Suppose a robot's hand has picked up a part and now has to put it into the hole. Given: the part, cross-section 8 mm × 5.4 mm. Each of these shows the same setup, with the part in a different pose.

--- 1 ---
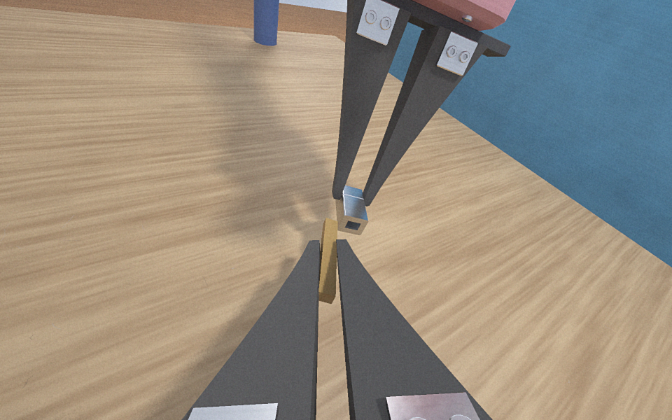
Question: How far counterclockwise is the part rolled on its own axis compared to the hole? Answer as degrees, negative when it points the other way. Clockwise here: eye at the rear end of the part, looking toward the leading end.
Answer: -2

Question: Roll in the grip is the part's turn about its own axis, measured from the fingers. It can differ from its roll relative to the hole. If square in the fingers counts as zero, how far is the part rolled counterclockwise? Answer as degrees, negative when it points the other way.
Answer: -21

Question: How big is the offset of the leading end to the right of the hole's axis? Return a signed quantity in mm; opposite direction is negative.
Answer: -14.2

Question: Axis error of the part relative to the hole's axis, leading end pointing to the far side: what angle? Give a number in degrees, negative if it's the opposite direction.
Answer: 9

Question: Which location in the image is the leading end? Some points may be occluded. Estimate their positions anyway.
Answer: x=330, y=222

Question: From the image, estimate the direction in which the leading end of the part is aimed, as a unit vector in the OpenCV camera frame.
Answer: [0.01, -0.52, 0.86]

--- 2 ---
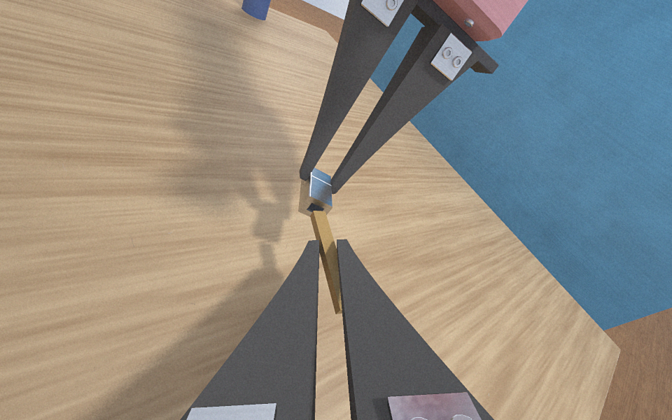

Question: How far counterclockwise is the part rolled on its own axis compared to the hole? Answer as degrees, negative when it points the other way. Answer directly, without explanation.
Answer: 10

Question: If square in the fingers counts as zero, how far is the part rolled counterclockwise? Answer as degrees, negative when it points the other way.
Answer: -25

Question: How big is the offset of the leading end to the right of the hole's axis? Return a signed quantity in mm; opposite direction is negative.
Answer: 1.4

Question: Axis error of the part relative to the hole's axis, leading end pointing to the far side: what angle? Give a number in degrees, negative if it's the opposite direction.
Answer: -13

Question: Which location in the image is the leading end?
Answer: x=317, y=213

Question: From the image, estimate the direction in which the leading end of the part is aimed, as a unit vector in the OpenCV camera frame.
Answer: [-0.27, -0.78, 0.57]

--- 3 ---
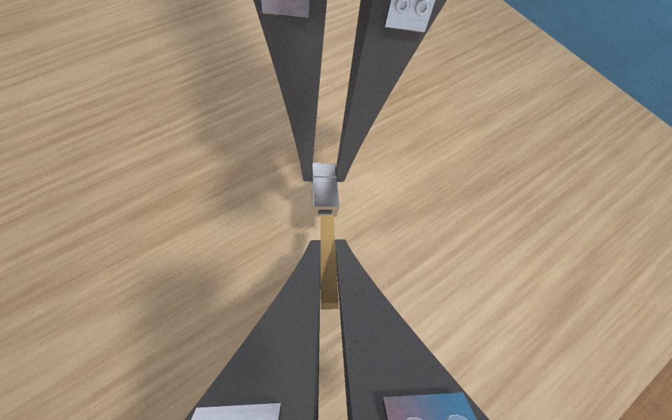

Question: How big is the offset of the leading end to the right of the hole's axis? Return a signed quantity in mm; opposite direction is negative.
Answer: 1.1

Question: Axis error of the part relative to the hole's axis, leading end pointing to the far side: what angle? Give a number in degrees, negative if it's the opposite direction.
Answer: 22

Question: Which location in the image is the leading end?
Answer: x=327, y=218

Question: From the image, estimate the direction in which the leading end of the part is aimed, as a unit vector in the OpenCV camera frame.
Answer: [-0.05, -0.65, 0.76]
